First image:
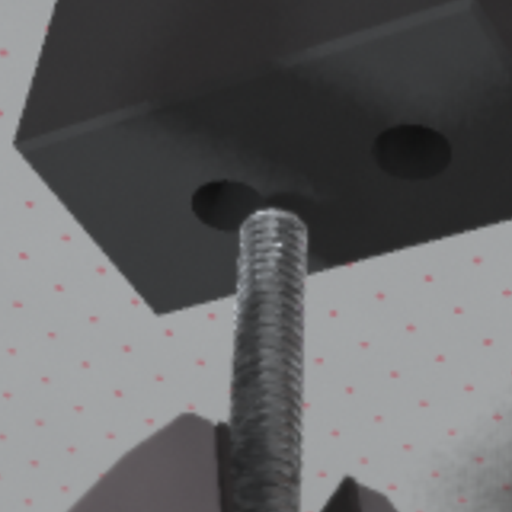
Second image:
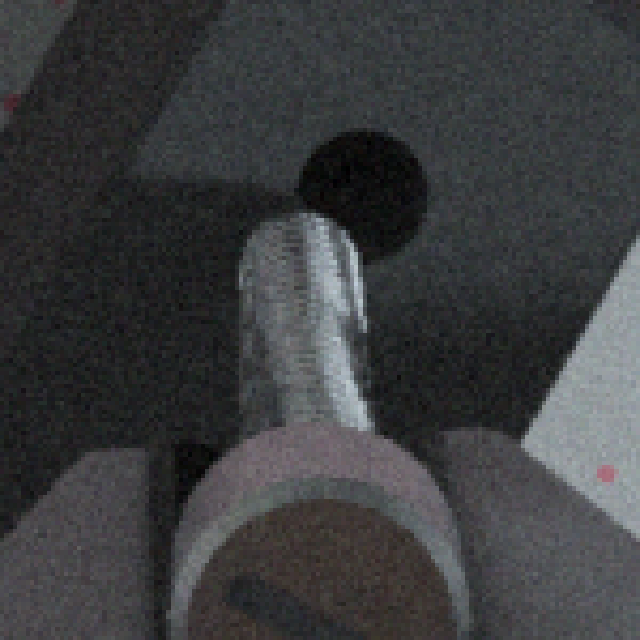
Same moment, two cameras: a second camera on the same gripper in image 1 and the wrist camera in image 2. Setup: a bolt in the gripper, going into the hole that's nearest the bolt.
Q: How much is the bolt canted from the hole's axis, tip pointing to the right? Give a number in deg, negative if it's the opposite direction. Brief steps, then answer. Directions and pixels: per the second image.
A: Tip at (298, 266)
30 mm back along its center line: (315, 541)
If it were straight, that would be at (352, 518)
The difference has a component of 41.6 px to the left
At about 25.1 px/mm, that's 41.6 / 25.1 = 1.7 mm
Its tail end leans asin(1.7 / 30) = 3° that way, so its tip points to the right
=> 3
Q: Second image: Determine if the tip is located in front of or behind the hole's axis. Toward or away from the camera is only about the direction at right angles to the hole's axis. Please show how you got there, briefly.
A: The second image: tip at (298, 266), hole at (361, 196)
The first image: tip at (273, 229), hole at (229, 206)
Let g be the gap along the axis, d the offset away from the second image's camera, and s the offset to the right in the second image
s ≈ -4.0 mm
In the second image it looks 2.2 mm out along the axis: 0.31 g + 0.95 d + 0.04 s = 2.2
In the first image it looks 1.4 mm out along the axis: 0.76 g - 0.64 d - 0.12 s = 1.4
Solving: g = 2.6 mm, d = 1.6 mm
=> behind
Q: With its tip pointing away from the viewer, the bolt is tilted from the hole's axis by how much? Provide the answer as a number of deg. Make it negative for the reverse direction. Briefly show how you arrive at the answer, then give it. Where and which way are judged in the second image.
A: If it were straight, the bolt would be seen about 19° from end-on
It's seen about 20° from end-on
Its tail end leans 20 - 19 = 1° away from the viewer, so its tip points toward the viewer
=> -1
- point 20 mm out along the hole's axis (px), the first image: (200, 402)
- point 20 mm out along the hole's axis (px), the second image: (403, 337)
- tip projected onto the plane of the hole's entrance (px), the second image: (295, 249)
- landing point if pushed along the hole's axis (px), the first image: (276, 206)
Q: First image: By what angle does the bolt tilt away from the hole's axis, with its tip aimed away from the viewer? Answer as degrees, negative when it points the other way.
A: 0
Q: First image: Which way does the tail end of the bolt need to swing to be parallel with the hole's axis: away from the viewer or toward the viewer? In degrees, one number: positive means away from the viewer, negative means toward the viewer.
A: 0
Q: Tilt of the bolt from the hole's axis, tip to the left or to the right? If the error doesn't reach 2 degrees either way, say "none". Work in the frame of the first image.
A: left
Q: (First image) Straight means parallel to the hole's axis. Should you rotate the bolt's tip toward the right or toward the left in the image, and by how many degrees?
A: Toward the right, 3°
